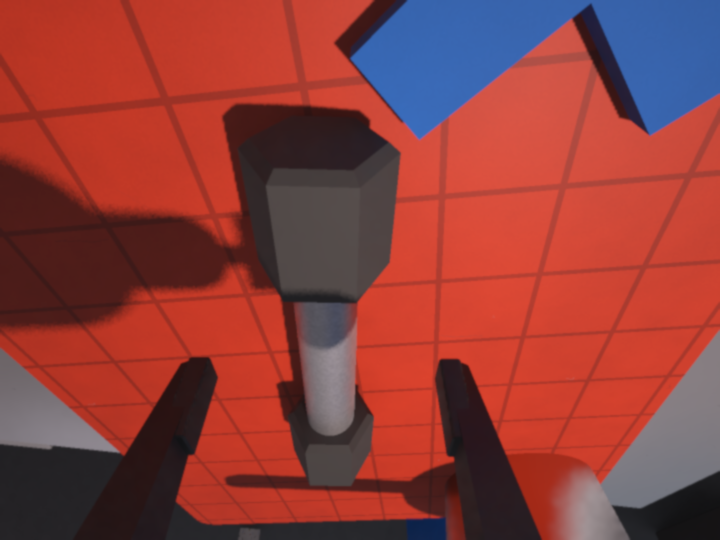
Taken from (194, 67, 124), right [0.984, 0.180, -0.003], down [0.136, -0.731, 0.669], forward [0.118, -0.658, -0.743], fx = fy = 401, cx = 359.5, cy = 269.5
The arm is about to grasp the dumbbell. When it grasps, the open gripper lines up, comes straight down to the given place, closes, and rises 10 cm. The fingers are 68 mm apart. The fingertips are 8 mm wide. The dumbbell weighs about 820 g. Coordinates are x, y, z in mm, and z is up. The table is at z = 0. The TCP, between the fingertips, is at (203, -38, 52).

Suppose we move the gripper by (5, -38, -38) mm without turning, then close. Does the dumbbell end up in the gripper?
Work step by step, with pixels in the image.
Open fingertips: (254, 344) and (408, 346)
Their height above the table: 14 mm
Way in: clear.
The fingers overlap it by 17 mm from their tips.
Width at the pads: 23 mm
Once gripped, the pads press on it head-on.
Weight: about 820 g
Center of mass: (328, 354), 1 mm horizontally from the middle of where it's gripped
The pads can hold that.
Answer: Yes.

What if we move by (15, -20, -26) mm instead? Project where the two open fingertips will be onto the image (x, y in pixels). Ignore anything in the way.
(275, 343) and (449, 344)

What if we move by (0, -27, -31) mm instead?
(239, 340) and (405, 341)
